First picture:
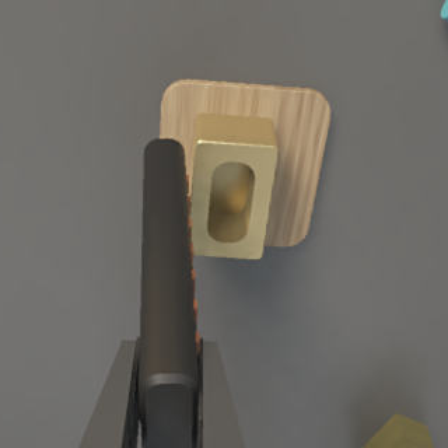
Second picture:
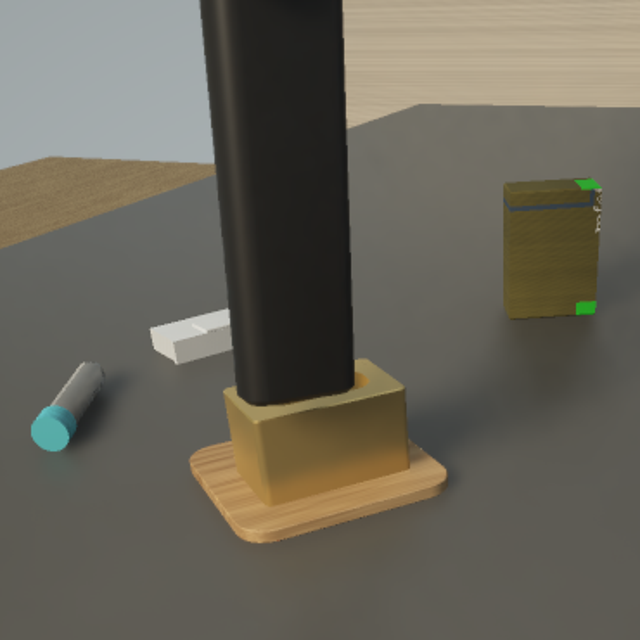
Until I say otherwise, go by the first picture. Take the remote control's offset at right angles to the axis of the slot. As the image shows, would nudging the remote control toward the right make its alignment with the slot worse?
No
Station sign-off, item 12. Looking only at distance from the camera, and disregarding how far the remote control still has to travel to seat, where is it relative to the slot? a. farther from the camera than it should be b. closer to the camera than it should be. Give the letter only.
b
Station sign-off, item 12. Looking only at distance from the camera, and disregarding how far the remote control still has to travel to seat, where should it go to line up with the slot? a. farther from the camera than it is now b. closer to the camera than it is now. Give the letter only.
a
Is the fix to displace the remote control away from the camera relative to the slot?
Yes
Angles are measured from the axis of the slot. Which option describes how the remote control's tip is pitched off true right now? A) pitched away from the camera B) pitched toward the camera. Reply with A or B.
B
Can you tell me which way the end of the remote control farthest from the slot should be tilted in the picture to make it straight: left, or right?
Left
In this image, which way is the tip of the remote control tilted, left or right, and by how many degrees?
Left, 3 degrees
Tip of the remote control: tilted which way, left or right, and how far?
3° to the left
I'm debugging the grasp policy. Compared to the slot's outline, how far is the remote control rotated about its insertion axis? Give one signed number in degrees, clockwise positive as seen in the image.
-4°
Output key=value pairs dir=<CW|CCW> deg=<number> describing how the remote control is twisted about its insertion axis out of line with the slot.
dir=CCW deg=4
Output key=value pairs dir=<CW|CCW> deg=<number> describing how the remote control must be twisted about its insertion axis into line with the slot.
dir=CW deg=4
